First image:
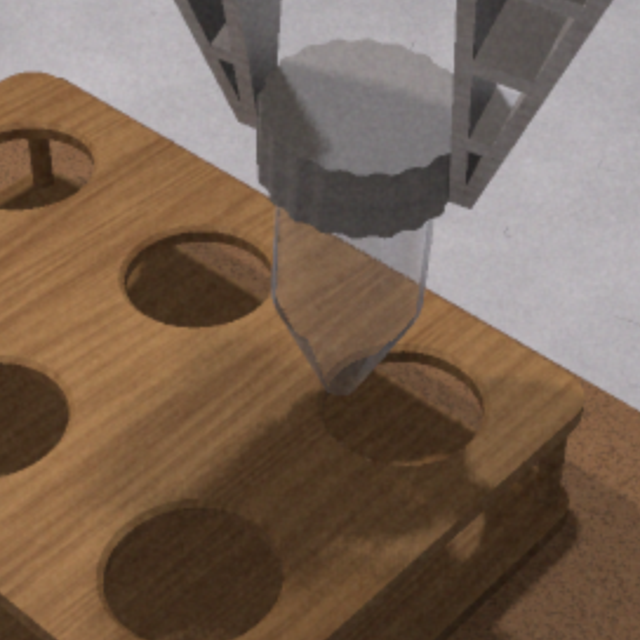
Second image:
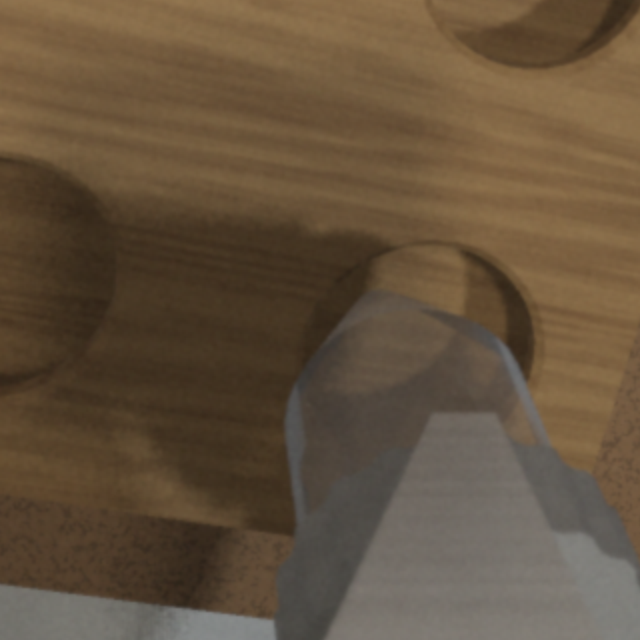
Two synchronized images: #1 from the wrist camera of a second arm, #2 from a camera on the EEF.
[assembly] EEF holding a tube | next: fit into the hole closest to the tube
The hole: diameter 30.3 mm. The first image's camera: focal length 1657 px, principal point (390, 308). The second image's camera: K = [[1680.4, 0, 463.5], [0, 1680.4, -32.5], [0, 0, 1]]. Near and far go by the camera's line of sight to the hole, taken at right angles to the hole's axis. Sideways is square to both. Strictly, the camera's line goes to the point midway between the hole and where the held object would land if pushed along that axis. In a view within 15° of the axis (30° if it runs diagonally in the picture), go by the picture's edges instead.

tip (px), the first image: (339, 381)
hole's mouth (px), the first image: (403, 402)
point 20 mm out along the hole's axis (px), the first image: (407, 322)
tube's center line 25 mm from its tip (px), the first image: (348, 287)
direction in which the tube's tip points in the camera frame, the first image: [-0.08, 0.68, 0.72]
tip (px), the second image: (379, 313)
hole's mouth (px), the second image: (422, 361)
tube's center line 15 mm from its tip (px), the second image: (396, 377)
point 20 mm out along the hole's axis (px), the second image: (459, 435)
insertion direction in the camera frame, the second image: [-0.24, -0.20, 0.95]
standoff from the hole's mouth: 0.7 cm
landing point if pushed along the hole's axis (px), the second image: (368, 291)
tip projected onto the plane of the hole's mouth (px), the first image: (339, 408)
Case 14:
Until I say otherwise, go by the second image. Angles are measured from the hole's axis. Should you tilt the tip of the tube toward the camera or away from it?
away
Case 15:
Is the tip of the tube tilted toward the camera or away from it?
toward
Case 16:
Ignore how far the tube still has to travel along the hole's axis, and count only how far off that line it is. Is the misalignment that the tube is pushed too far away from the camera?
No
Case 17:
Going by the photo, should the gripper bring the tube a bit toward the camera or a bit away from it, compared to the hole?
A bit away from the camera, 12 mm.
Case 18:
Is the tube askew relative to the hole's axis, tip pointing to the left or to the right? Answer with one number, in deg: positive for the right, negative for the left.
5
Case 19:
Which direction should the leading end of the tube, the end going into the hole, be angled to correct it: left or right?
left
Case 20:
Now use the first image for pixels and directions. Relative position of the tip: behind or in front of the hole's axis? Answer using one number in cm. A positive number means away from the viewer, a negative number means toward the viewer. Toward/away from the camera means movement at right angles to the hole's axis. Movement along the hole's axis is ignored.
-0.2
